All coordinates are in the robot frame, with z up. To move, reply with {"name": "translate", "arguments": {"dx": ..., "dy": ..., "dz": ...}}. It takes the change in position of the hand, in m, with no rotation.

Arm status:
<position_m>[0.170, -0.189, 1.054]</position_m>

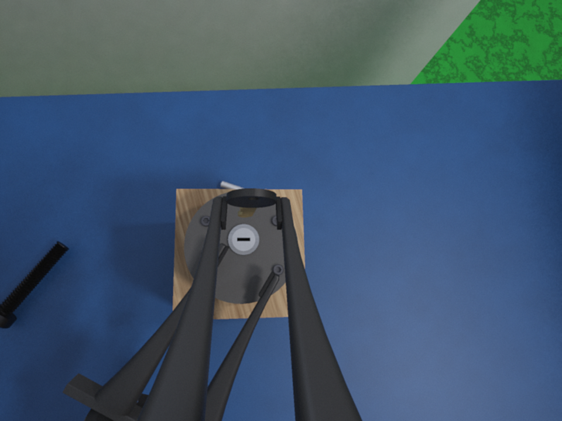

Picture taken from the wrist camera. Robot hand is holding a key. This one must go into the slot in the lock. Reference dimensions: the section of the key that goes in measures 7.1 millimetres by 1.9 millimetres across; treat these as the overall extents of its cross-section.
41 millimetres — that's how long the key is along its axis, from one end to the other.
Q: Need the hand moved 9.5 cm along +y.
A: {"name": "translate", "arguments": {"dx": 0.000, "dy": 0.095, "dz": 0.000}}
